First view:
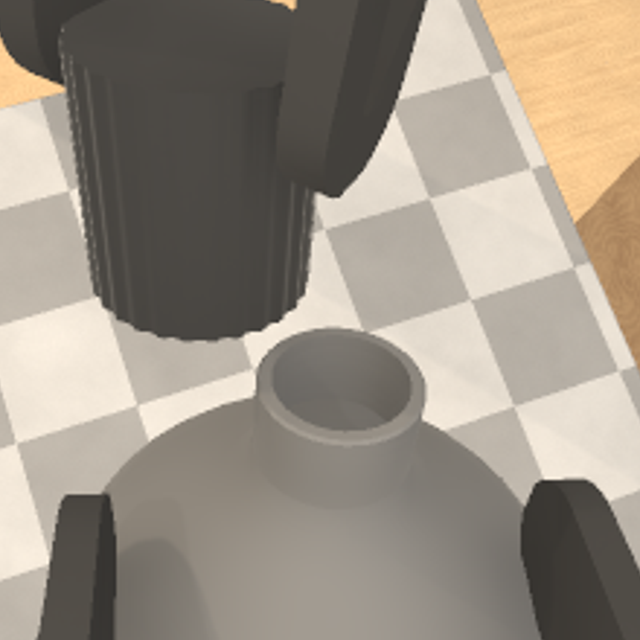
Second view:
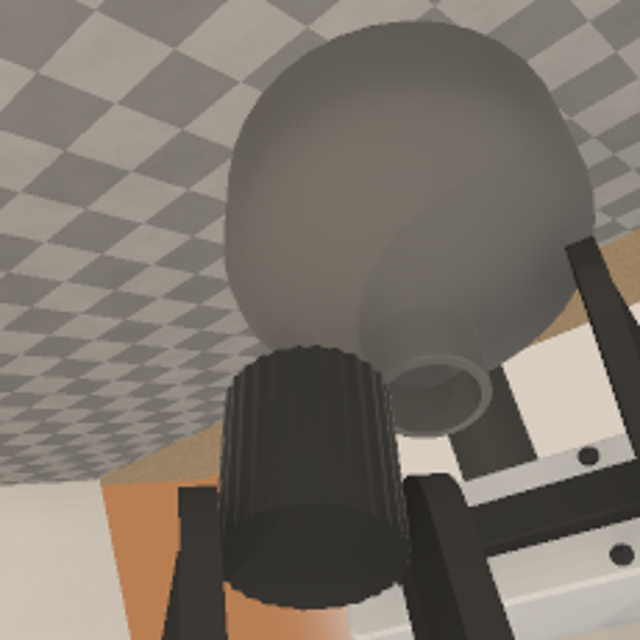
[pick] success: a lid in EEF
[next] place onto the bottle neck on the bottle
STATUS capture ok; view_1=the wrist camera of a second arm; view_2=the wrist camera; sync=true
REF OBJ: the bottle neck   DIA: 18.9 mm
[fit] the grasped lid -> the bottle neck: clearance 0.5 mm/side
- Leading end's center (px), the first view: x=200, y=272
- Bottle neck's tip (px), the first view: x=341, y=380
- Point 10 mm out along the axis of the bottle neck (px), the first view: x=351, y=308
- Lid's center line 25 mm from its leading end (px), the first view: x=196, y=52
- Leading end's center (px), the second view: x=307, y=407
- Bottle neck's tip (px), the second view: x=431, y=400
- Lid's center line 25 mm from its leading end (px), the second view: x=312, y=550
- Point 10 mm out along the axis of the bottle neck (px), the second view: x=439, y=449
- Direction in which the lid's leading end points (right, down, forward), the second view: [0.00, -0.74, 0.68]
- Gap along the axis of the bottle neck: 5.3 mm
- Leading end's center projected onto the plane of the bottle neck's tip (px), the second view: x=306, y=382
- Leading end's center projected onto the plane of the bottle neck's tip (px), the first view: x=201, y=308
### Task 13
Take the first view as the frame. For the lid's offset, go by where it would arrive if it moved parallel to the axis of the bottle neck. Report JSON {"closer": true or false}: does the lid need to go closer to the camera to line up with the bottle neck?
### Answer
{"closer": true}
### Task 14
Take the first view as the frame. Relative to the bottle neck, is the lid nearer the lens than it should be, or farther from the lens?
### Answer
Farther
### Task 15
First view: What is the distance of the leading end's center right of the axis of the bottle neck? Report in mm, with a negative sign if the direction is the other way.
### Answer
-16.4
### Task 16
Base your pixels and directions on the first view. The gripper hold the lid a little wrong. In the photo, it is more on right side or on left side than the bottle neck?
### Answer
Left side
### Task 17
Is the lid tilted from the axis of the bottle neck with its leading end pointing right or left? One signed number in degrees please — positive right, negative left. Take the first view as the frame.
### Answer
0.0
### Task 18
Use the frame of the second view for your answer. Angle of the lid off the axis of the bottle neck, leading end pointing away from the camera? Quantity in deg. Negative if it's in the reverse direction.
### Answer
0.0
